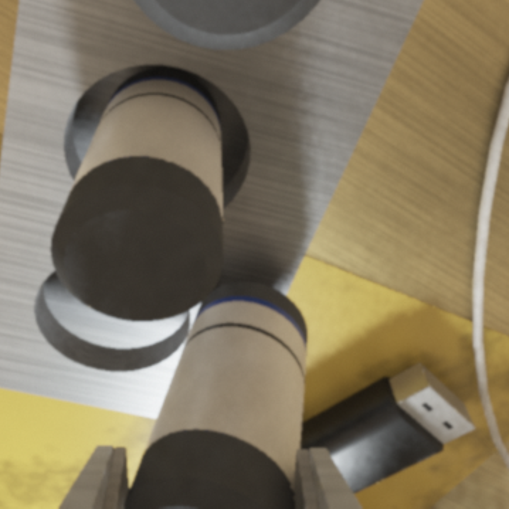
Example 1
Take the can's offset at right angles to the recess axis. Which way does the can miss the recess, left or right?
right
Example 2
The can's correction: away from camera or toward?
Away from the camera.
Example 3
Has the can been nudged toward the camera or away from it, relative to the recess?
Toward it
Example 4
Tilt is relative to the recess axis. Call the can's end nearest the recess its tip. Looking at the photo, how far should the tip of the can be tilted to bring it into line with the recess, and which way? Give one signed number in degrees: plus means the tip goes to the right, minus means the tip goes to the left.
-12°
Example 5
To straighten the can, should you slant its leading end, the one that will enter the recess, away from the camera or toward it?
toward
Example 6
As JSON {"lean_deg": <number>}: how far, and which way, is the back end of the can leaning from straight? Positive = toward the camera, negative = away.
{"lean_deg": 6}
